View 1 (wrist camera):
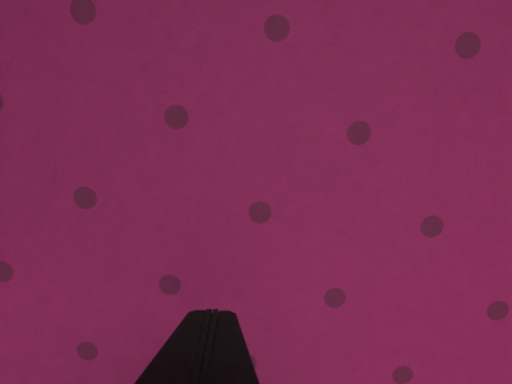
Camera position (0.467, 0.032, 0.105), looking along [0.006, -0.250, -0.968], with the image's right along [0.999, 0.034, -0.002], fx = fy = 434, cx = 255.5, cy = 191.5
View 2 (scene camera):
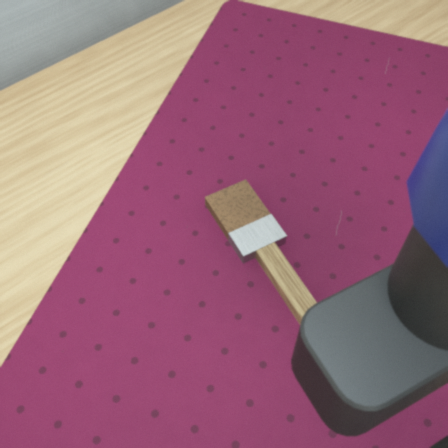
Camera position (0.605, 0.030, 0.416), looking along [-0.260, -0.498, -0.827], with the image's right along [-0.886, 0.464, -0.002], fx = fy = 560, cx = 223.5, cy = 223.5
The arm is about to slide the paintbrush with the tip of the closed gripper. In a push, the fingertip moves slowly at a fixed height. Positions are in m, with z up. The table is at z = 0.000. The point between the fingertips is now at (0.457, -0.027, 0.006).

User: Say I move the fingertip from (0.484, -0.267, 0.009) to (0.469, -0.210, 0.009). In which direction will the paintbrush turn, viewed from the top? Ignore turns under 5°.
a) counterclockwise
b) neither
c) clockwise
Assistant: b
